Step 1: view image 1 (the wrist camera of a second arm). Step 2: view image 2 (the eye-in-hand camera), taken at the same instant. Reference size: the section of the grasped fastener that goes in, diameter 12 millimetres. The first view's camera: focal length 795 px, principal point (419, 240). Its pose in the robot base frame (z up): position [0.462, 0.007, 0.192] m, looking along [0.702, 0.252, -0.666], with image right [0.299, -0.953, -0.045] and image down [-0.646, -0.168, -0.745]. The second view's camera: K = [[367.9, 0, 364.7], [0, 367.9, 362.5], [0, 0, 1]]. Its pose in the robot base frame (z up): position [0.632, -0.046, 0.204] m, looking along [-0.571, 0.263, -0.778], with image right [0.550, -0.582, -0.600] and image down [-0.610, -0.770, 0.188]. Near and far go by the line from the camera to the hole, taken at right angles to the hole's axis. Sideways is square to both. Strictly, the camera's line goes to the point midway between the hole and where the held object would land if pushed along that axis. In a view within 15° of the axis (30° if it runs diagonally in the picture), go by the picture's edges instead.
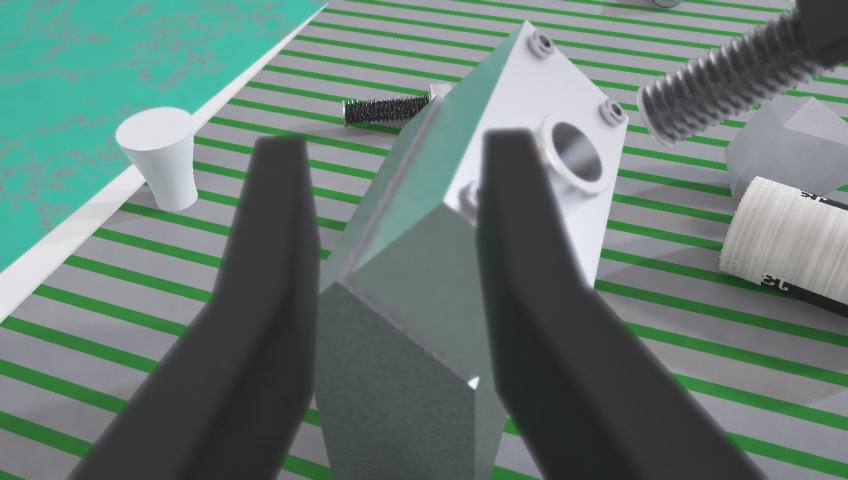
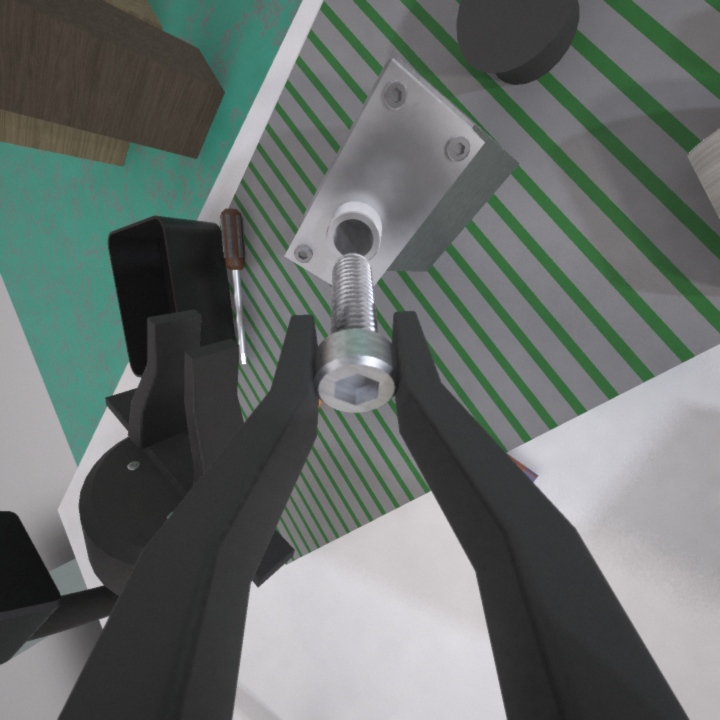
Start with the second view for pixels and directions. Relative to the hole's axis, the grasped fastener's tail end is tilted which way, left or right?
Right
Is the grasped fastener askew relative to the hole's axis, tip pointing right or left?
Left
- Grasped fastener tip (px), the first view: (654, 116)
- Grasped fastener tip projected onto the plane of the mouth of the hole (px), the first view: (585, 165)
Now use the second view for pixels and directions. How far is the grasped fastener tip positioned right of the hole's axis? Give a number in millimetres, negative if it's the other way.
1.7
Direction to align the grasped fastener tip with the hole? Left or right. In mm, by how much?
1.7 mm left
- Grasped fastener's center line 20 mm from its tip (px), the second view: (353, 311)
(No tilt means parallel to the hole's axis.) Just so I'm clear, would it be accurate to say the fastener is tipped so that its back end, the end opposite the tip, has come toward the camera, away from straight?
No
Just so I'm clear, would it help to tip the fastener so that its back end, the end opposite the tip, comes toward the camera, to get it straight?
Yes
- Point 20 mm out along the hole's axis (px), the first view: (662, 89)
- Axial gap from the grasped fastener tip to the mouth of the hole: 16.4 mm
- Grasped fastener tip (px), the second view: (352, 270)
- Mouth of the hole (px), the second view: (353, 239)
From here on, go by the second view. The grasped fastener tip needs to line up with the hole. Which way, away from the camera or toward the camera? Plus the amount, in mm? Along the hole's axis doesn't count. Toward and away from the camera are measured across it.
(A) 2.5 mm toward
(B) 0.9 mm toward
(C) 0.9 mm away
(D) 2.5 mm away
A
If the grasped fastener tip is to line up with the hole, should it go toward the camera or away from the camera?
Toward
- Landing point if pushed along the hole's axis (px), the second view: (356, 247)
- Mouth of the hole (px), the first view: (577, 151)
